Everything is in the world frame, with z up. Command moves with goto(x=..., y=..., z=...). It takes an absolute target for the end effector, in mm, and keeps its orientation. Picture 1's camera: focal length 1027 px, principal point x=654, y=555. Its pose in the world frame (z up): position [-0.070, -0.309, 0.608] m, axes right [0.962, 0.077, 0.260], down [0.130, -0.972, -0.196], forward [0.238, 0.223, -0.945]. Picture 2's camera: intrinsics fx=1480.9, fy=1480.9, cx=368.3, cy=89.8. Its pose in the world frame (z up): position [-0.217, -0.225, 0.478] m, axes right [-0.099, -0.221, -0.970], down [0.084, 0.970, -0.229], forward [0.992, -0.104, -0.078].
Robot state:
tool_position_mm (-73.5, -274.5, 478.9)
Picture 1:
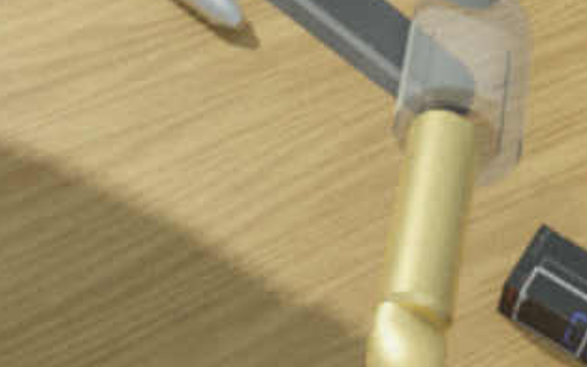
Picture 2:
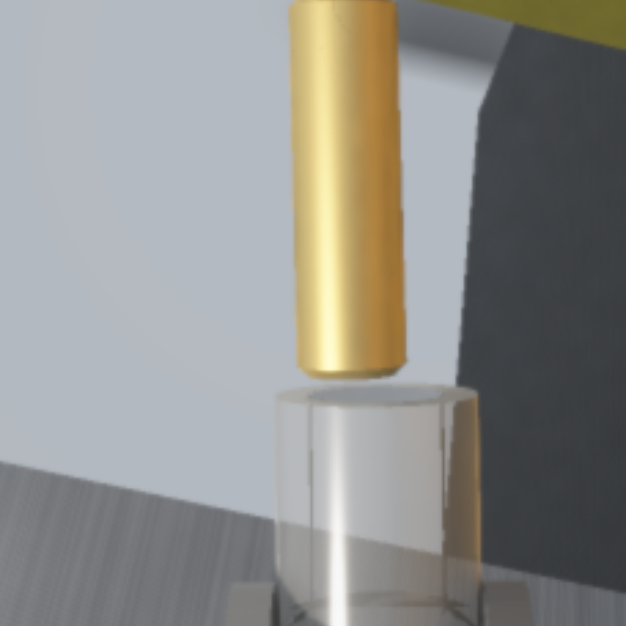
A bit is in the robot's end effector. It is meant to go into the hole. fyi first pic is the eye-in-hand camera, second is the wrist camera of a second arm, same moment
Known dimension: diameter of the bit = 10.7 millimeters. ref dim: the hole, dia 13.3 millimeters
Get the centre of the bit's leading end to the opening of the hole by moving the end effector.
goto(x=-71.6, y=-273.0, z=475.9)
